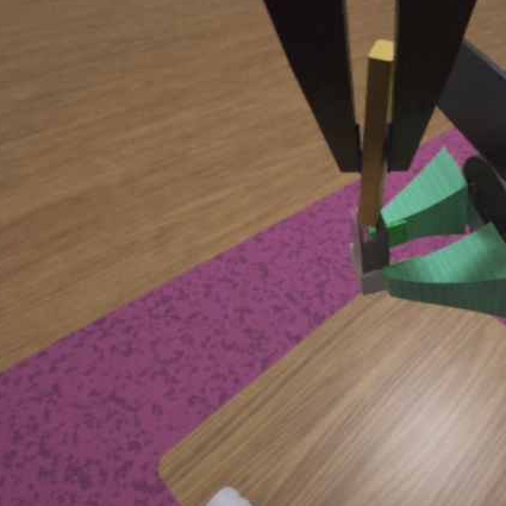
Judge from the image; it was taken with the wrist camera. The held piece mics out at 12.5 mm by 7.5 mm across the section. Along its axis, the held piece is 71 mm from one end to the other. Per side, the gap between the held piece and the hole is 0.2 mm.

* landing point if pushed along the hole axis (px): (370, 221)
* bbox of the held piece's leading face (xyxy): [356, 203, 382, 227]

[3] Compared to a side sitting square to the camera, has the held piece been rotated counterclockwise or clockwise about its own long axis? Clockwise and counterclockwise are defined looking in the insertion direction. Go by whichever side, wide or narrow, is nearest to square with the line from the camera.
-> clockwise
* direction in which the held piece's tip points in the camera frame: [-0.07, 0.69, 0.72]
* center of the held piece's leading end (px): (369, 215)
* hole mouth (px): (368, 220)

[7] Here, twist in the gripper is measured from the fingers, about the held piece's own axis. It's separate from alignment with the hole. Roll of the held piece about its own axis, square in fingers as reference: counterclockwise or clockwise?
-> clockwise
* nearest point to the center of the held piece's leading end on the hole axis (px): (368, 214)

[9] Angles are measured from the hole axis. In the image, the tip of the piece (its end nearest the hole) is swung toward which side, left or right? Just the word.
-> left

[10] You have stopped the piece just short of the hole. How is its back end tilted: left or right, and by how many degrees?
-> Right, 6.4°

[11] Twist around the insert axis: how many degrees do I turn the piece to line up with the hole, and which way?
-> 31.3°, counterclockwise

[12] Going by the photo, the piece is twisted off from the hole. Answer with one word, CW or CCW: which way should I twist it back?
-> CCW
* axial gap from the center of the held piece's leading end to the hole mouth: 4 mm

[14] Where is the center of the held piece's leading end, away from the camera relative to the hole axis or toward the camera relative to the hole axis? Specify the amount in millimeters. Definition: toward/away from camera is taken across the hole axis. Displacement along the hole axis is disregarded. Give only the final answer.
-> toward, 1 mm
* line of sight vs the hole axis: 42.7 degrees
